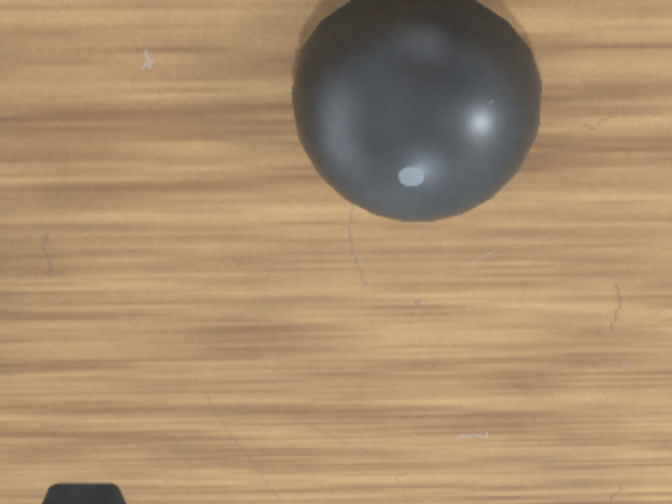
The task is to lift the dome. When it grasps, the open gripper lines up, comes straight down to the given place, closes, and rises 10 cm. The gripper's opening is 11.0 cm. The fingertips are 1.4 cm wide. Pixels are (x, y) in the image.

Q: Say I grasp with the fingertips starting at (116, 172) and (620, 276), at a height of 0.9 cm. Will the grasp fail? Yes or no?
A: Yes
